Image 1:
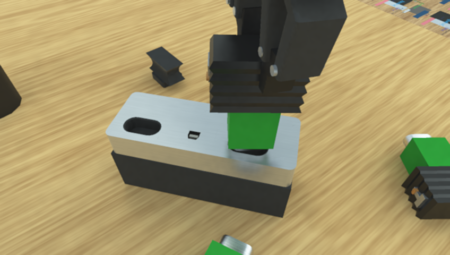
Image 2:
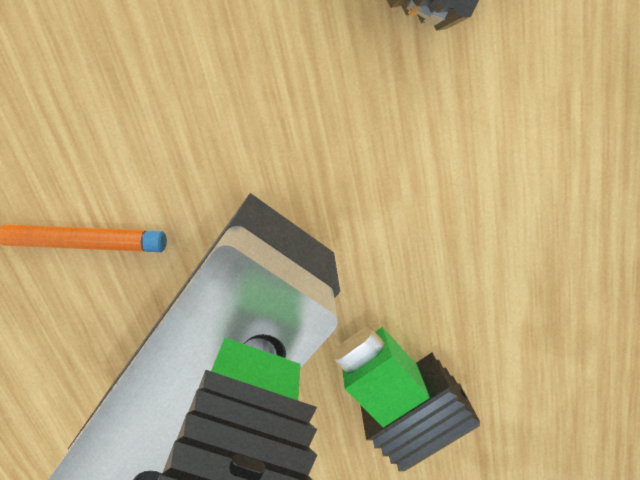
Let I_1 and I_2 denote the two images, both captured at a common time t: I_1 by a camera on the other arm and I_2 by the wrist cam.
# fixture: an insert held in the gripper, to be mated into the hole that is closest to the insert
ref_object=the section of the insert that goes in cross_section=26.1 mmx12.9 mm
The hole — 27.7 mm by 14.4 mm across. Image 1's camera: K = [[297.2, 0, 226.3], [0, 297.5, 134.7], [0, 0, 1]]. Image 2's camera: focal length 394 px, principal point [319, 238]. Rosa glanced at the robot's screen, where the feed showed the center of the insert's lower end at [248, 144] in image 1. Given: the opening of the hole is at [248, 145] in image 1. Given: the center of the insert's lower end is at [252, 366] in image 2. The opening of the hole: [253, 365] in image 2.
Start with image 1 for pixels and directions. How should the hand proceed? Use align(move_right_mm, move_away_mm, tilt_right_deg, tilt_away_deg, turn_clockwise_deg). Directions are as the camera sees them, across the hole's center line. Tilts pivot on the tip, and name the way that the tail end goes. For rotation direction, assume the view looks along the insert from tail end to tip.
align(0.1, -0.1, -1, -2, 15)
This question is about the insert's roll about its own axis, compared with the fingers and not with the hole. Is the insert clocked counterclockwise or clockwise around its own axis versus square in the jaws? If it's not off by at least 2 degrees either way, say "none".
Clockwise
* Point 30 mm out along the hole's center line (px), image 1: [250, 114]
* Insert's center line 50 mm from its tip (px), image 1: [254, 87]
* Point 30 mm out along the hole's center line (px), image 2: [240, 429]
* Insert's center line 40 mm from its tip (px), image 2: [230, 455]
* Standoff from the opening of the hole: 1 mm
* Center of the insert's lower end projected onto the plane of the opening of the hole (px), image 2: [253, 365]
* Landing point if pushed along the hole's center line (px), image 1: [247, 145]
